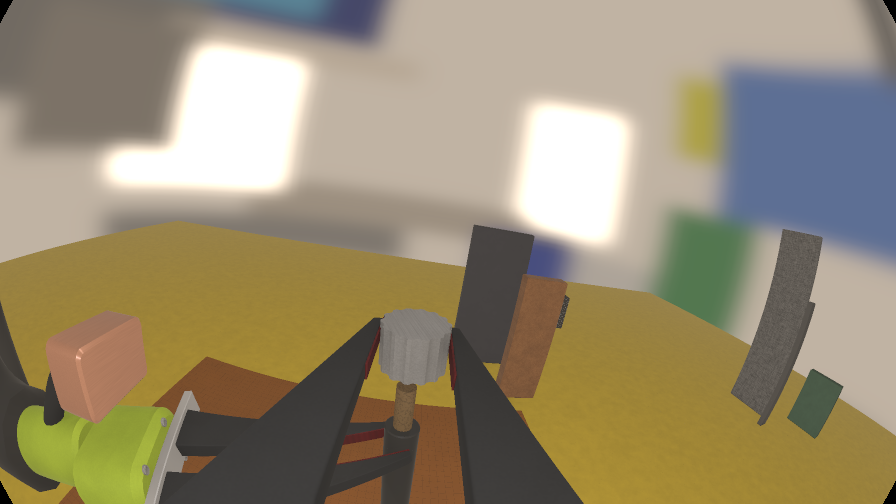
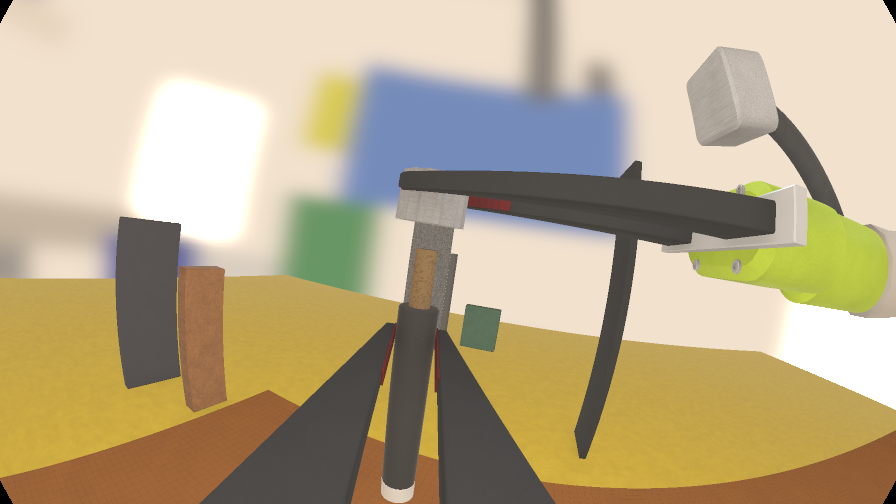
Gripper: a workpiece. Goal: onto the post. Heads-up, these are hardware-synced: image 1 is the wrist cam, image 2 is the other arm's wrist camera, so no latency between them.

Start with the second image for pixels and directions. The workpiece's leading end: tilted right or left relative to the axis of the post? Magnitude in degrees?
1° left
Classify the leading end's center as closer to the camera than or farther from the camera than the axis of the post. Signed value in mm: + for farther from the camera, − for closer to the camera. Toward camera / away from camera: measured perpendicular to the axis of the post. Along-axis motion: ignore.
+2
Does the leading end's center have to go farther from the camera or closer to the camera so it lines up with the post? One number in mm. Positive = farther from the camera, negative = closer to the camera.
-2
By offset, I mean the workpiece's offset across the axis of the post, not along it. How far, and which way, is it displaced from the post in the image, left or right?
1 mm left
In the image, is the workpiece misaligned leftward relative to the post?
Yes
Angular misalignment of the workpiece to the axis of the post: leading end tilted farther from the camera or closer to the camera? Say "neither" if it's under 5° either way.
neither
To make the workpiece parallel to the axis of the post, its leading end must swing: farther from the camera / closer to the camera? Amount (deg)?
2° closer
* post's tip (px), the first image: (406, 386)
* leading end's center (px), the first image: (412, 365)
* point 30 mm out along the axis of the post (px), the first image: (414, 324)
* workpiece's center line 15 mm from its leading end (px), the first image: (415, 334)
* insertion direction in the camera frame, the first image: [-0.15, 0.97, 0.18]
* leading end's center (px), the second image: (429, 223)
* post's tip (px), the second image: (427, 249)
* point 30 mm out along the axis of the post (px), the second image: (437, 176)
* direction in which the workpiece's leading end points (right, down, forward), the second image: [-0.17, 0.98, 0.06]
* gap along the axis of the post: 11 mm
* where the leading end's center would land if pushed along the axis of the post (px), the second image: (425, 249)
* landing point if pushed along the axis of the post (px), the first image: (410, 385)
